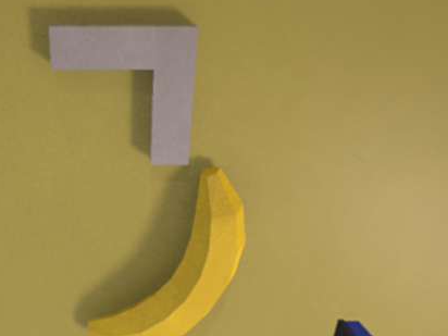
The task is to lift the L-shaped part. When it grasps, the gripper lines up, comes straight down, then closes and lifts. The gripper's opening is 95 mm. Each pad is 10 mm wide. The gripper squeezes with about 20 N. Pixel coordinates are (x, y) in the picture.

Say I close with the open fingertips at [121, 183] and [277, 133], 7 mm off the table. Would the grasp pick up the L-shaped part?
No.
